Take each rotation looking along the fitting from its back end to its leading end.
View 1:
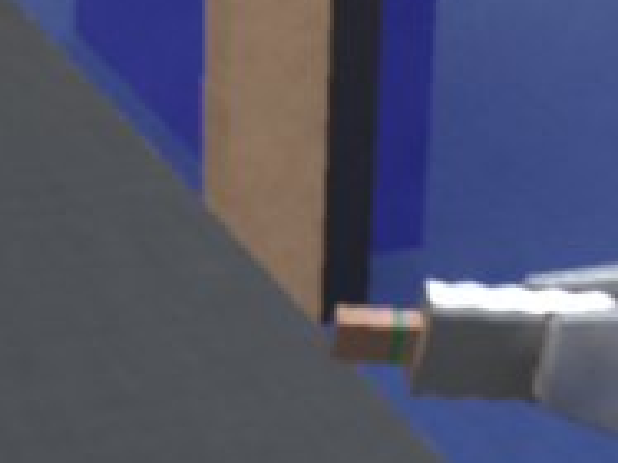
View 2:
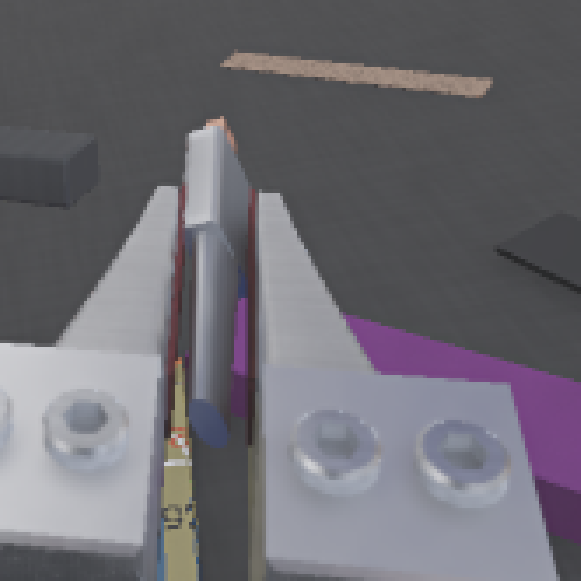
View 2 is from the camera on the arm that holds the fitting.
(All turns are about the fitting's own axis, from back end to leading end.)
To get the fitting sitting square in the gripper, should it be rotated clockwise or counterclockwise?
clockwise
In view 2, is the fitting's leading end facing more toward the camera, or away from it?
away
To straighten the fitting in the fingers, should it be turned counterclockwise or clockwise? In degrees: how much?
clockwise, 23°
